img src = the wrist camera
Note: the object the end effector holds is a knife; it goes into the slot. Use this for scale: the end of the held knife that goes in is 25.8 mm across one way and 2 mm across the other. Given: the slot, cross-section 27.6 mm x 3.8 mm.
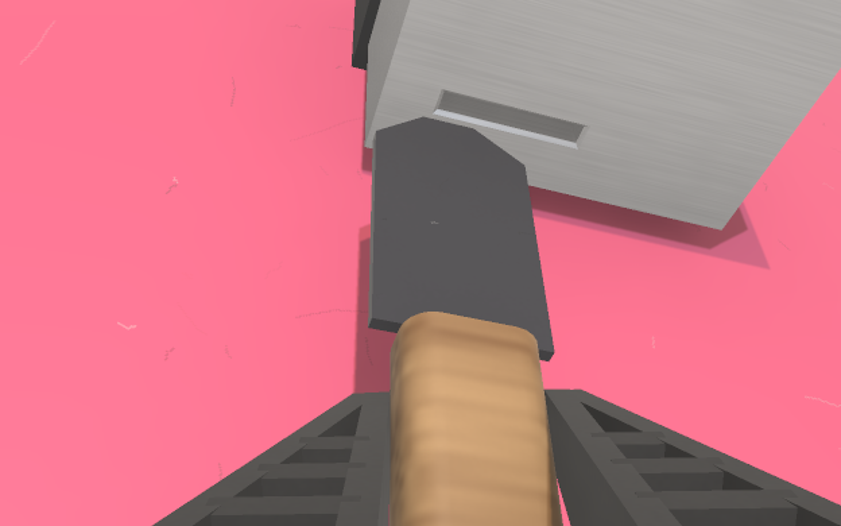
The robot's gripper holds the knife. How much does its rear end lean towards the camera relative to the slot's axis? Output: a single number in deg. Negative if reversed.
0
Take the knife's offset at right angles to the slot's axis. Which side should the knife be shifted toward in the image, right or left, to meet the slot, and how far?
Right, 11.3 mm
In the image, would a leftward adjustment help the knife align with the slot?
No
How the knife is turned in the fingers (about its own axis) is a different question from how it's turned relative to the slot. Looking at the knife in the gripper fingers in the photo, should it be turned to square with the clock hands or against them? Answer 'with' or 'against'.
against
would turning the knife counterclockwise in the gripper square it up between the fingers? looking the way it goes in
yes
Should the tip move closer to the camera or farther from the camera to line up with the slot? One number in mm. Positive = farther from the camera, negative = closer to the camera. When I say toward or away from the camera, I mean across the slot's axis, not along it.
8.8
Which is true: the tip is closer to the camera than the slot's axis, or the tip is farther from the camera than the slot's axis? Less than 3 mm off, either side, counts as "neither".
closer
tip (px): x=447, y=125
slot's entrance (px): x=511, y=120
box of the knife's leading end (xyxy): [421, 116, 473, 133]
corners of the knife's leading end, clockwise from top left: x=423, y=116, x=473, y=128, x=471, y=133, x=421, y=121
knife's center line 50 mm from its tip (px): x=462, y=342
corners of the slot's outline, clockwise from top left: x=444, y=93, x=584, y=128, x=576, y=145, x=437, y=111
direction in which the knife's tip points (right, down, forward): [0.00, -0.75, 0.66]
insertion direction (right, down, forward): [0.00, -0.75, 0.66]
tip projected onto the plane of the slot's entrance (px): x=445, y=87
